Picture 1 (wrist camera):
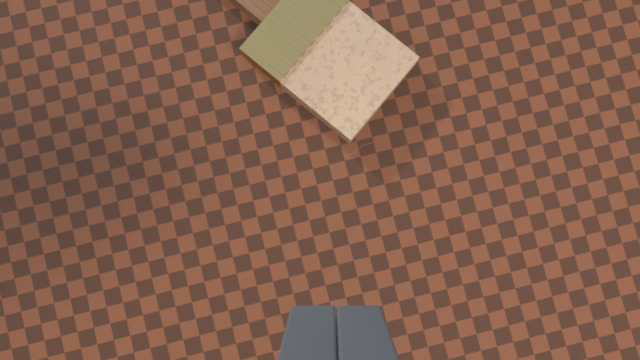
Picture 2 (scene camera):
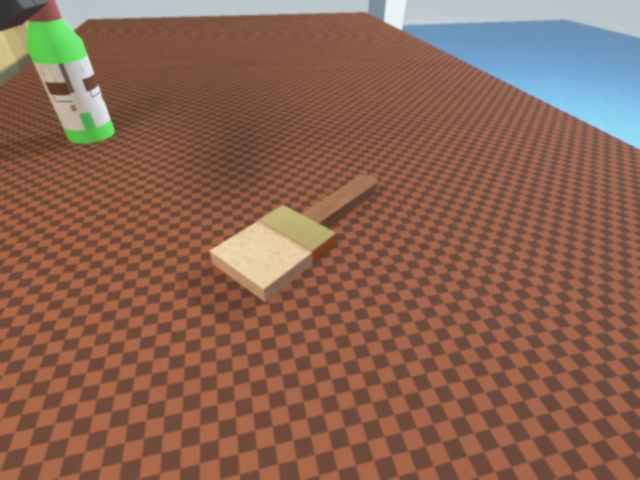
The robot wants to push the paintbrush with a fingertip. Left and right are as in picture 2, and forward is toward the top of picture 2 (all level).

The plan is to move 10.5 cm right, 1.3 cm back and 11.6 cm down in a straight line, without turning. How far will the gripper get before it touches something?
All the way
